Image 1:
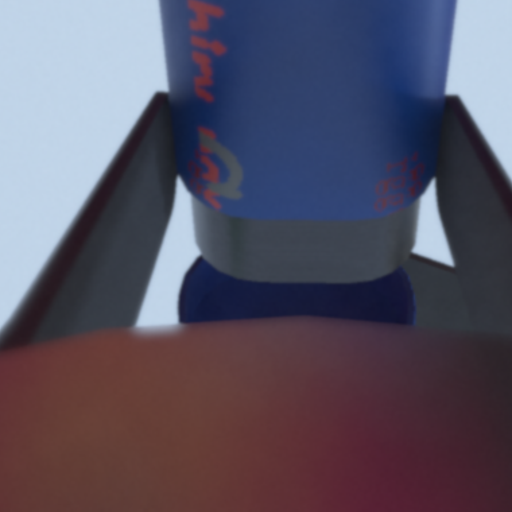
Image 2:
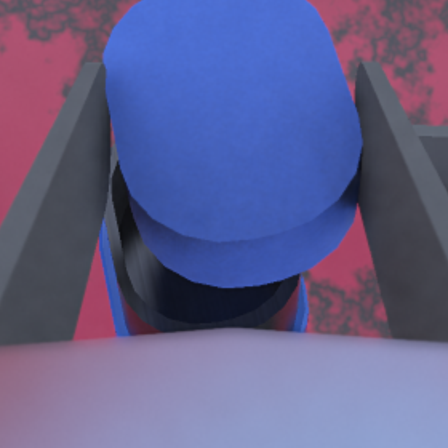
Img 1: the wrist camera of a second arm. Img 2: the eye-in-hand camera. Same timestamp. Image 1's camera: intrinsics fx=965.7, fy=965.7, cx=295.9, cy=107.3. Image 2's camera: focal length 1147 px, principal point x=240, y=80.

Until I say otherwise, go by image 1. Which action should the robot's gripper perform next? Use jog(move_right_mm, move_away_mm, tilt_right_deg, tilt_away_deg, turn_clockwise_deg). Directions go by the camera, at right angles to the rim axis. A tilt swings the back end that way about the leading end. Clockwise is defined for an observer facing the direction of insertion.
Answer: jog(1.5, 5.9, 1, -3, -1)
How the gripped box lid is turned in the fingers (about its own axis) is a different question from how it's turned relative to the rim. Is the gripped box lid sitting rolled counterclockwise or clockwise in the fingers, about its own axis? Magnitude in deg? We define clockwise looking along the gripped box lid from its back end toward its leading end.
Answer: 12 deg counterclockwise
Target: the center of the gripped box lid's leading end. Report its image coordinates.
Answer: x=296, y=300
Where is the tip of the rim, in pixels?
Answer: x=305, y=221
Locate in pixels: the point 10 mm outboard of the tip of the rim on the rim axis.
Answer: x=305, y=258
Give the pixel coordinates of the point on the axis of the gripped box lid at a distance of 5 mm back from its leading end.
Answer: x=296, y=316
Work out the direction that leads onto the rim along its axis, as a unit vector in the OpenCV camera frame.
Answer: [0.00, -0.77, -0.64]
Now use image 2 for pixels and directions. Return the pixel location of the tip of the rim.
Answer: x=198, y=216
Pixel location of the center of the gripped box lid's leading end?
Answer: x=234, y=149
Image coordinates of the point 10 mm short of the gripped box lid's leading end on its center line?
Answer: x=229, y=109
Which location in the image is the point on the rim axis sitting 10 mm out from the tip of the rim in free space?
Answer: x=196, y=182
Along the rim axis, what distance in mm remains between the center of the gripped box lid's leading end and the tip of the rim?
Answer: 14.6 mm
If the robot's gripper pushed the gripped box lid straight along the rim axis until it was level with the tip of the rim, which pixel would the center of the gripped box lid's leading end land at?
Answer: x=234, y=200
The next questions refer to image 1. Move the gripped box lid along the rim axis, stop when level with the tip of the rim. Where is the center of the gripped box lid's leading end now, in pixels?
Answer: x=296, y=246
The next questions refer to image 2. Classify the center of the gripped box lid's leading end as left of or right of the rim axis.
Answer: right
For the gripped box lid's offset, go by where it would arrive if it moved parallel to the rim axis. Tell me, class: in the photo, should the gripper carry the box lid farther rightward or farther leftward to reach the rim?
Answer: It should carry it farther leftward.
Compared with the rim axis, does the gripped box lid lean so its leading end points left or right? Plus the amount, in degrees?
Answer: 4 deg right
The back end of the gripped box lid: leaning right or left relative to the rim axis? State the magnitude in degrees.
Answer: 4 deg left
